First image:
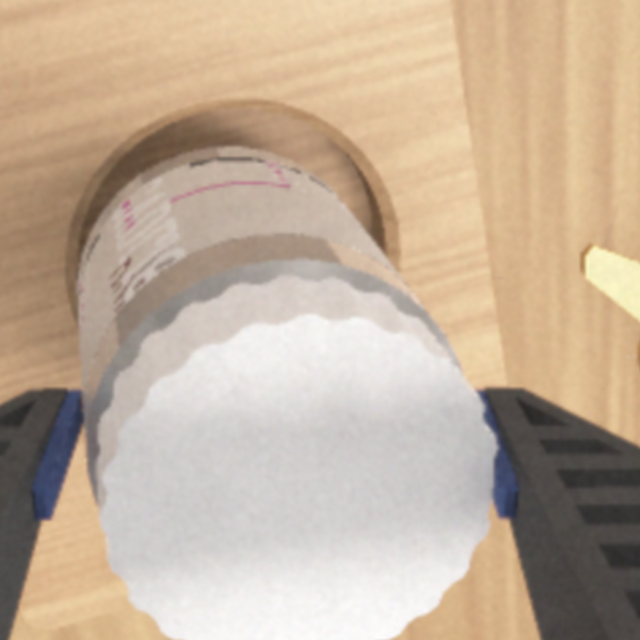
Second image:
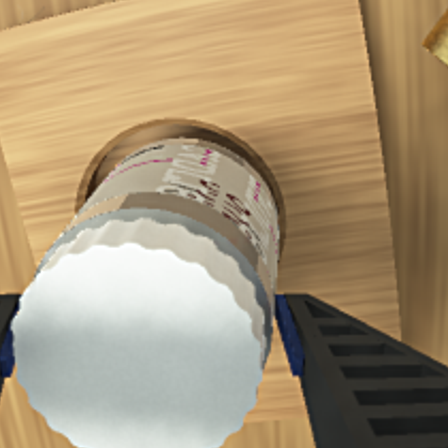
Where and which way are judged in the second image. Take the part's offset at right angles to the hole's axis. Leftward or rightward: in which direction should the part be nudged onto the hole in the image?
Leftward

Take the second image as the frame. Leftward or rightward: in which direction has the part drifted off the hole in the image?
Rightward

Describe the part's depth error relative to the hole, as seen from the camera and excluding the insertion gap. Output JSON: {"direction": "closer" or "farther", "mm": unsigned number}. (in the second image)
{"direction": "closer", "mm": 2.1}

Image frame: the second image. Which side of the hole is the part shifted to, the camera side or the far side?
The camera side, 2.1 mm.

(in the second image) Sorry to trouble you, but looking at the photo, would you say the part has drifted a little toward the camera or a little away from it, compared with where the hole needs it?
toward
